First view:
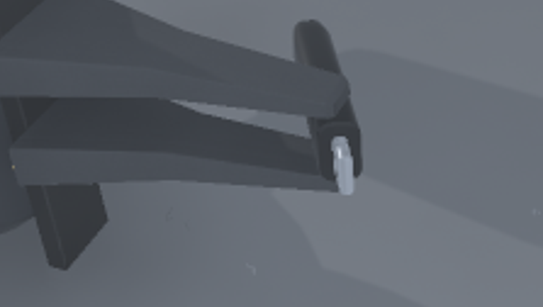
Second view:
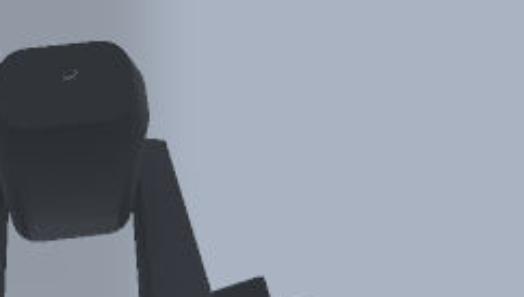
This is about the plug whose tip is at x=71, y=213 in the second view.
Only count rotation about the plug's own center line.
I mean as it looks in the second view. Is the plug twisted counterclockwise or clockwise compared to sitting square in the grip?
counterclockwise
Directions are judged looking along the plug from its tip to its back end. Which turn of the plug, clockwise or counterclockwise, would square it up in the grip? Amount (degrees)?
counterclockwise, 4.9°
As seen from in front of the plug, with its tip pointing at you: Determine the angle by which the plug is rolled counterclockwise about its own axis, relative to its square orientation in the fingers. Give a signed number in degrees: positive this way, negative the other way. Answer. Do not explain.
-4.9
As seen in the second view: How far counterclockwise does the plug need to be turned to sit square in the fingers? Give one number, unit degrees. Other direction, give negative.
-4.9
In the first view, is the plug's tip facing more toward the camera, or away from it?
toward
